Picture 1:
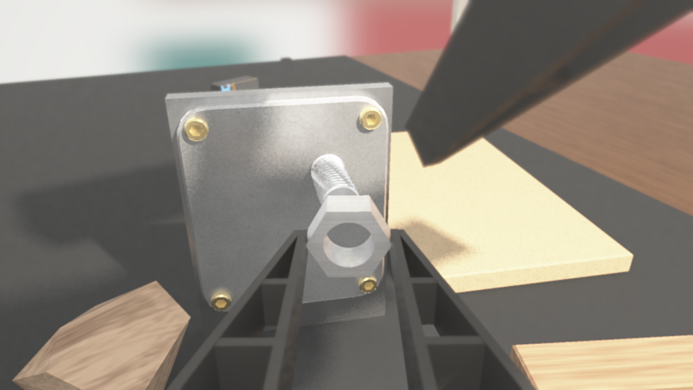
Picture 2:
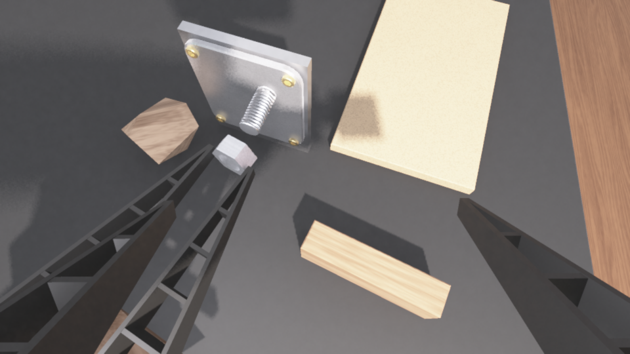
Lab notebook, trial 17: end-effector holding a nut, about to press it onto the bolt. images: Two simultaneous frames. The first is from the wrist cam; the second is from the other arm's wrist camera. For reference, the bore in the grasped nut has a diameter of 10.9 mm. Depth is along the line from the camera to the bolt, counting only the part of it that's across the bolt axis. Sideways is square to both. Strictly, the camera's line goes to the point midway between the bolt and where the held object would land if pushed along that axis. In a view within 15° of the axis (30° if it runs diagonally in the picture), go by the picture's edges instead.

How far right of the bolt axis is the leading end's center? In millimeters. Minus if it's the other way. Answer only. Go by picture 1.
-0.4
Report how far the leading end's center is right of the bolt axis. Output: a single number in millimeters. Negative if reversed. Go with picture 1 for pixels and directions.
-0.4
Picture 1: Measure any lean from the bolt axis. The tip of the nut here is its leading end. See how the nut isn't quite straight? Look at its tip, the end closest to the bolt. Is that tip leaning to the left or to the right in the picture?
Right
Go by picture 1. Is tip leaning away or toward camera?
away
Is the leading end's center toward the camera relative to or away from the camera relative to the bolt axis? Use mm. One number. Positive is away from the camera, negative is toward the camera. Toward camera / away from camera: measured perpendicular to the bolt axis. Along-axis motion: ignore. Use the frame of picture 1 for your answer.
1.1
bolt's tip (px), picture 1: (341, 204)
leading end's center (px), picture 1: (348, 227)
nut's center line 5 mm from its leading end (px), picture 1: (348, 237)
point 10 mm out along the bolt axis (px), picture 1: (349, 223)
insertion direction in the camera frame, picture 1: [-0.19, -0.43, 0.88]
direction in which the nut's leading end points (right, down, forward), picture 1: [0.00, -0.40, 0.92]
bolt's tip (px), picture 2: (248, 129)
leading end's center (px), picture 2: (240, 148)
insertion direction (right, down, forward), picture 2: [0.33, -0.87, 0.37]
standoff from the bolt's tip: 9.6 mm
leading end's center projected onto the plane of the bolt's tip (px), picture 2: (249, 130)
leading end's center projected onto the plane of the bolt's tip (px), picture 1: (341, 208)
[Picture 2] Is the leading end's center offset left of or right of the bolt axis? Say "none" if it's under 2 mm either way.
none
